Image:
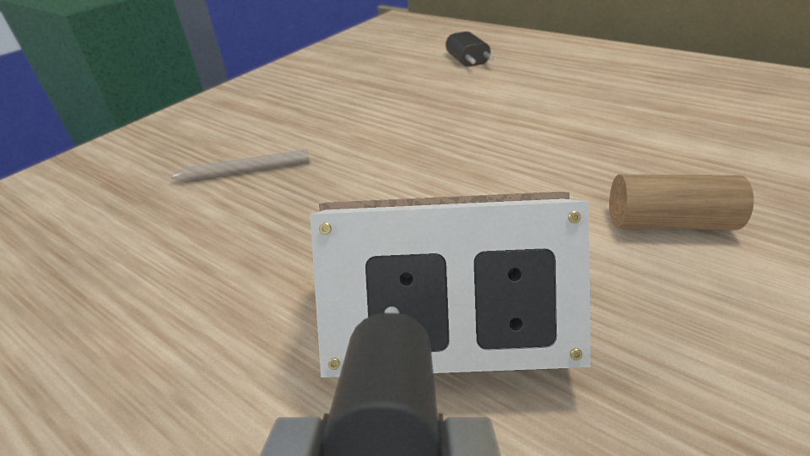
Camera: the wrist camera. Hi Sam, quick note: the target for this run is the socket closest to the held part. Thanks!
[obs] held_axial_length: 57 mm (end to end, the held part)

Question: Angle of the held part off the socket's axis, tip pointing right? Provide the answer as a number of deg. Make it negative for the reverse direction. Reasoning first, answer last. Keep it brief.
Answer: Tip at (392, 343)
30 mm back along its center line: (387, 399)
If it were straight, that would be at (385, 385)
The difference has a component of 2.1 px right
At about 4.22 px/mm, that's 2.1 / 4.22 = 0.5 mm
Its tail end leans asin(0.5 / 30) = 1° that way, so its tip points left
=> -1
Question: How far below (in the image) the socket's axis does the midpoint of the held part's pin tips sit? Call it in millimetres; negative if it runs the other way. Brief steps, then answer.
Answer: Tip at (392, 343), socket at (407, 304)
Gap along the axis ≈ 37.8 mm
Pushed straight in, it lands at (397, 309)
Its miss has a component of 5.3 px down in the image
Scale that way ≈ 2.6 px/mm
Offset = 5.3 / 2.6 = 2.0 mm
=> 2.0
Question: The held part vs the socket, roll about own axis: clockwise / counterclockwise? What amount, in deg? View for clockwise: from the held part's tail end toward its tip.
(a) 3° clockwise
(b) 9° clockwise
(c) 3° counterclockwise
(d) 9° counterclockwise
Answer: a
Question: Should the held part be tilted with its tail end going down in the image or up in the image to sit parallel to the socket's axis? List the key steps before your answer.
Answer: Tip at (392, 343)
30 mm back along its center line: (387, 399)
If it were straight, that would be at (385, 385)
The difference has a component of 14.5 px down in the image
At about 4.07 px/mm, that's 14.5 / 4.07 = 3.6 mm
Its tail end leans asin(3.6 / 30) = 7° that way, so its tip points up in the image
=> up
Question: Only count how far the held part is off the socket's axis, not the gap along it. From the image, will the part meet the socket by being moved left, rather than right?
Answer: No
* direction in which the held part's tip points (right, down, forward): [0.00, -0.22, 0.98]
